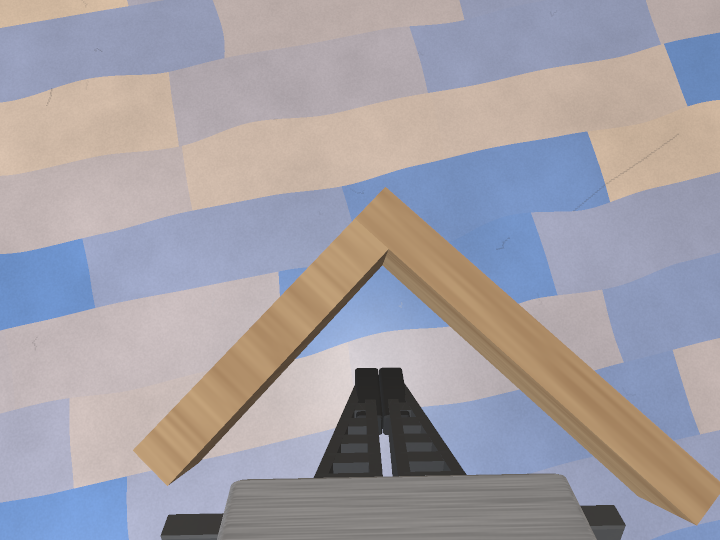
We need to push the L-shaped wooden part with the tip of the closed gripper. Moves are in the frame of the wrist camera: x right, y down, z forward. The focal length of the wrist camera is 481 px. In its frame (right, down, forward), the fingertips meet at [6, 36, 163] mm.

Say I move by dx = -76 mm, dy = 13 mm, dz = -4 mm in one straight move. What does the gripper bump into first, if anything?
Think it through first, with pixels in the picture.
Path of the gripper's tip: [378, 376] to [147, 417]
Height above the table: 16 mm to 16 mm
After 31 mm, a finger hits the L-shaped wooden part at [263, 386].
Answer: The L-shaped wooden part

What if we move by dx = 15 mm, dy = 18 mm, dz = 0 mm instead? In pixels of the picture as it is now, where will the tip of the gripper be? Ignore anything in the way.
[423, 429]

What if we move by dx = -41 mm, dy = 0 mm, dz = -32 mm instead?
[233, 401]
